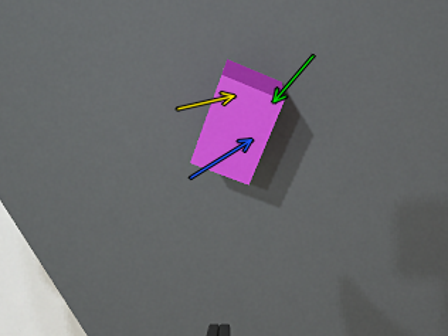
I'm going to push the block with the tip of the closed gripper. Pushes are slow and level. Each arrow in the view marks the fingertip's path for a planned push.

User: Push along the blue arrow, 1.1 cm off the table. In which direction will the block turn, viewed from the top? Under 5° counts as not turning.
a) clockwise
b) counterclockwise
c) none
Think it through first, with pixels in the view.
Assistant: The push goes from [190, 177] to [251, 140].
In the view, it goes mostly right.
The center of mass is at [237, 121]. Projected to the push's height, it's at [238, 116].
The push's line passes below the center of mass.
Pushing right, below the center of mass, turns it counterclockwise.
Answer: b
